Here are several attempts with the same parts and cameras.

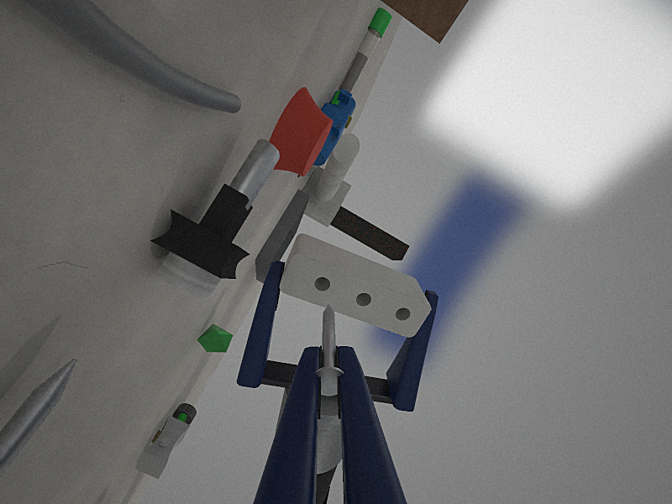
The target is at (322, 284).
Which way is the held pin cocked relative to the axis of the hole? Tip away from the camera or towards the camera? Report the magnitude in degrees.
2° away
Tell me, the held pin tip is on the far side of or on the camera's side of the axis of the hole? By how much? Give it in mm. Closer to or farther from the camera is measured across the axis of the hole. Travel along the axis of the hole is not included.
9.5 mm to the far side
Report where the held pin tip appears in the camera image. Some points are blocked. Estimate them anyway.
(328, 304)
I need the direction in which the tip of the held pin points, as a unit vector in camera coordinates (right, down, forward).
[-0.03, -0.36, 0.93]

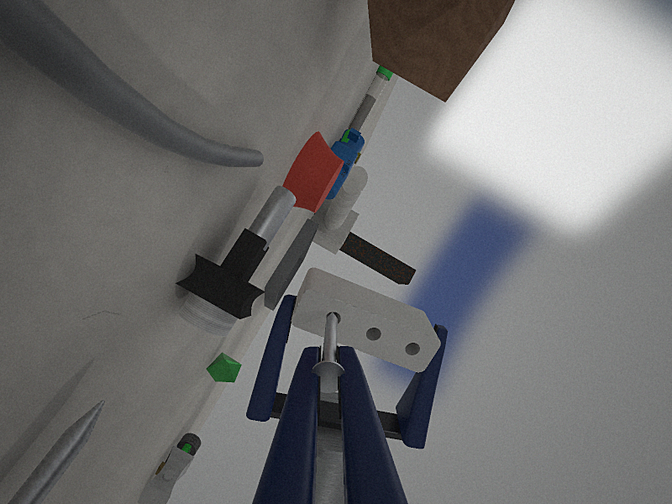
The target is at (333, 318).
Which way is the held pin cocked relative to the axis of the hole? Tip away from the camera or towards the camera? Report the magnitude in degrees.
5° away
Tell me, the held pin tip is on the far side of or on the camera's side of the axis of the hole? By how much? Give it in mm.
4.7 mm to the camera's side
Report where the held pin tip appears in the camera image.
(332, 312)
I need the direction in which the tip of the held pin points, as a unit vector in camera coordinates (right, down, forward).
[0.02, -0.24, 0.97]

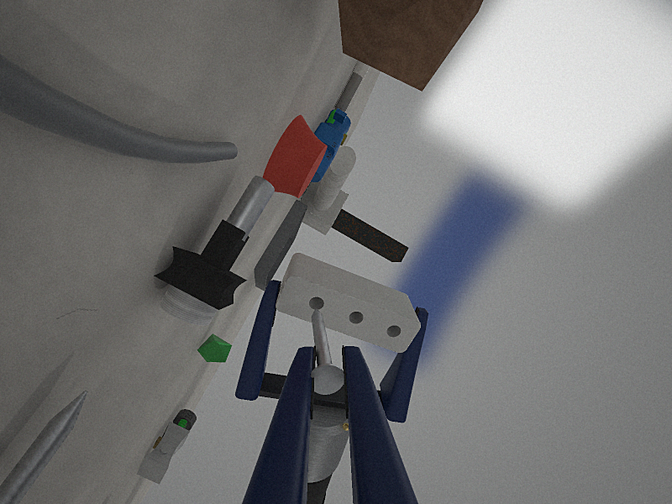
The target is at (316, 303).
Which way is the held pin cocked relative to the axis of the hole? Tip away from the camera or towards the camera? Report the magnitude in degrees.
6° away
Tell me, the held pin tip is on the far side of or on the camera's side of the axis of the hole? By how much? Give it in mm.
2.1 mm to the camera's side
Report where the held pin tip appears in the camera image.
(315, 308)
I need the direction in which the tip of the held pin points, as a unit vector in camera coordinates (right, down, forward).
[-0.14, -0.30, 0.94]

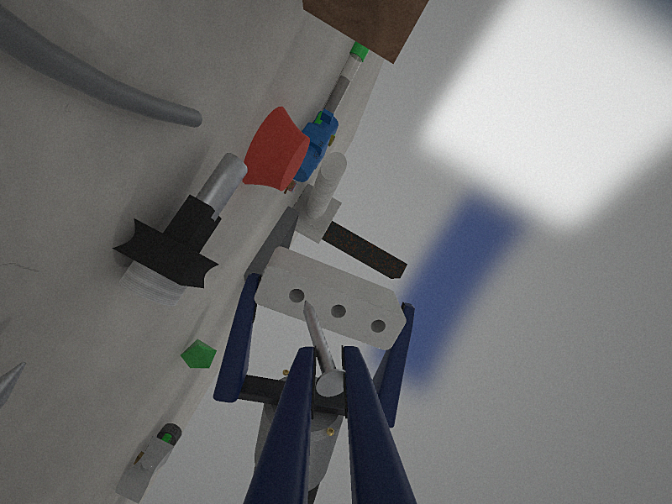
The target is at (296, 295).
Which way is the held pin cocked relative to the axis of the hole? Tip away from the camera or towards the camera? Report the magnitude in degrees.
4° towards
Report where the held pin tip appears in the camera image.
(305, 301)
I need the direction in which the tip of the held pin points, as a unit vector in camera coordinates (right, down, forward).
[-0.27, -0.43, 0.86]

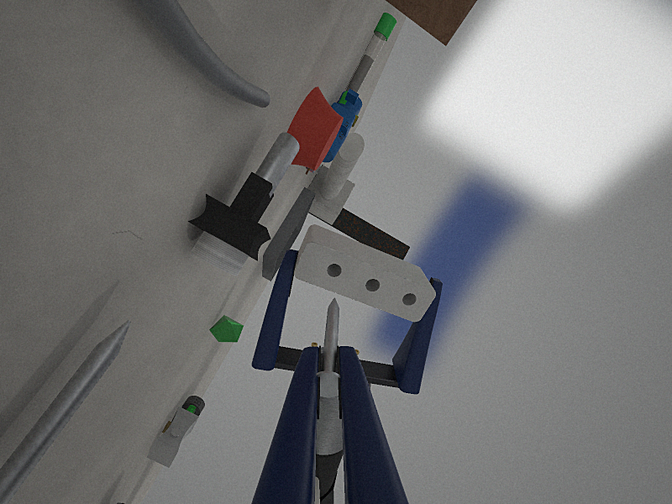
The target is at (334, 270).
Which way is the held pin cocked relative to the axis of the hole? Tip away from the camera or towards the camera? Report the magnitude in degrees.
4° towards
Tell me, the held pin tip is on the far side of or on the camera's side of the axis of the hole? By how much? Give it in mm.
7.5 mm to the far side
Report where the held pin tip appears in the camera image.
(334, 298)
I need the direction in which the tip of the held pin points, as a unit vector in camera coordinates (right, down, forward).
[0.04, -0.46, 0.89]
